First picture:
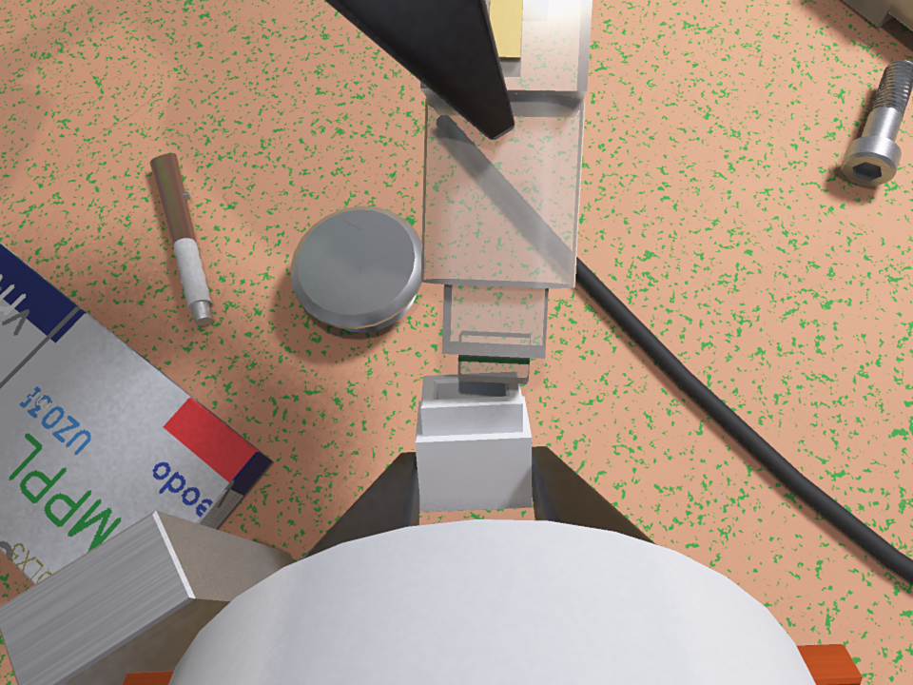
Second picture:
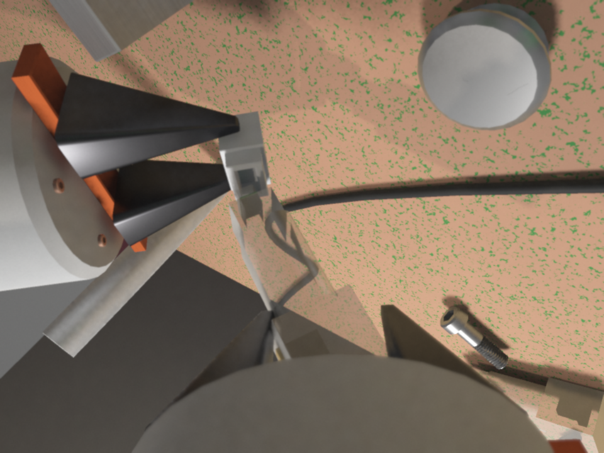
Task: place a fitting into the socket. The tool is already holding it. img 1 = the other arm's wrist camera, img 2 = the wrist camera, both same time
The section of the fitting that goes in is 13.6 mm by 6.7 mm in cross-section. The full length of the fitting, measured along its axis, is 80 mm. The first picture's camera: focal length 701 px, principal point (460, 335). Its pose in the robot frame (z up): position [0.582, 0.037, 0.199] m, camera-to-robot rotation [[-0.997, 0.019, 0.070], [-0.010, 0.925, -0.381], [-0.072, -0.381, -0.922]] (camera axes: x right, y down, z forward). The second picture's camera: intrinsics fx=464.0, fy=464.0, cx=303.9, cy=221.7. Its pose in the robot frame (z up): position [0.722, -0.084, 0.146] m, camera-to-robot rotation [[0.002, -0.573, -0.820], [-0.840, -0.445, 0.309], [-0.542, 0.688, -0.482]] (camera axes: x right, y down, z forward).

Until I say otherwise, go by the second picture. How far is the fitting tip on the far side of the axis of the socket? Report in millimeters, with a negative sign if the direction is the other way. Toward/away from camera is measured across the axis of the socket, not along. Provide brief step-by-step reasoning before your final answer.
The second picture: tip at (244, 197), socket at (248, 182)
The first picture: tip at (493, 379), socket at (470, 387)
Let g be the gap along the axis, d the offset away from the second picture's camera, and s the offset to the right in the second picture
s ≈ -2.0 mm
In the second picture it looks 5.3 mm out along the axis: 0.76 g + 0.65 d = 5.3
In the first picture it looks 4.5 mm across the axis (right is positive): 1.0 d + 0.08 s = 4.5
Solving: g = 3.0 mm, d = 4.7 mm
=> 4.7
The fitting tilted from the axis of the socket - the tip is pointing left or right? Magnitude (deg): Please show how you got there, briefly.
Tip at (244, 197)
50 mm back along its center line: (305, 312)
If it were straight, that would be at (260, 322)
The difference has a component of 47.4 px right
At about 3.16 px/mm, that's 47.4 / 3.16 = 15.0 mm
Its tail end leans asin(15.0 / 50) = 17° that way, so its tip points left
=> Left, 17°
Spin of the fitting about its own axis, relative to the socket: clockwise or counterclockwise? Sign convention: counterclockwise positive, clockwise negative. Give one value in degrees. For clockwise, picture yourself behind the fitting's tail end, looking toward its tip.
-5
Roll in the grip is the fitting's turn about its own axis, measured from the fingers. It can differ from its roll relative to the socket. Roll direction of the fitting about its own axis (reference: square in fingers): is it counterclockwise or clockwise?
Clockwise
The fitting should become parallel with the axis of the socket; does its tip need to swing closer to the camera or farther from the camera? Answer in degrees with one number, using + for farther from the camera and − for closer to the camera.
3
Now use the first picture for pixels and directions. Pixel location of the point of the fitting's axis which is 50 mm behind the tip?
(504, 116)
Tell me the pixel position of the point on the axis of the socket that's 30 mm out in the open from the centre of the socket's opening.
(464, 245)
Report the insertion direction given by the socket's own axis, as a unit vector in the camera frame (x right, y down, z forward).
[0.05, 0.90, 0.42]
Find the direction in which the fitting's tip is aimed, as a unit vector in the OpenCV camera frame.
[-0.03, 0.99, 0.14]
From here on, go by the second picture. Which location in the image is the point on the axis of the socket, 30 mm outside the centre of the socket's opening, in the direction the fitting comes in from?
(257, 251)
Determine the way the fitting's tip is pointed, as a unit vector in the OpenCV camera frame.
[-0.45, -0.76, 0.46]
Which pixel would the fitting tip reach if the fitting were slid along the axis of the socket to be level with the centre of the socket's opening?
(244, 191)
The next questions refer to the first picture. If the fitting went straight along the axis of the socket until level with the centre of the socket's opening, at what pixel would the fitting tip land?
(493, 392)
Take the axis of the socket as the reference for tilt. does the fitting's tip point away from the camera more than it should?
no
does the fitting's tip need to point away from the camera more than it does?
yes
